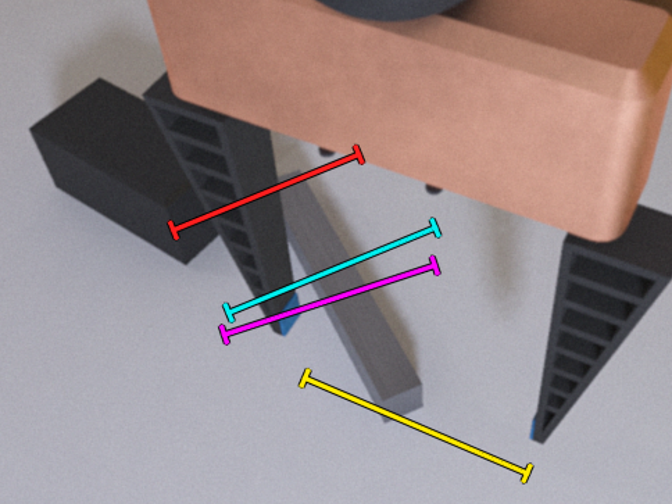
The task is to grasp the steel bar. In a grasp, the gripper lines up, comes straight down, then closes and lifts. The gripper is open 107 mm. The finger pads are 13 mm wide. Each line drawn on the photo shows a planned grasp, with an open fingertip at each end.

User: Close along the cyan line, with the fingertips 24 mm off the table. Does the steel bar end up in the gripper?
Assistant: No.
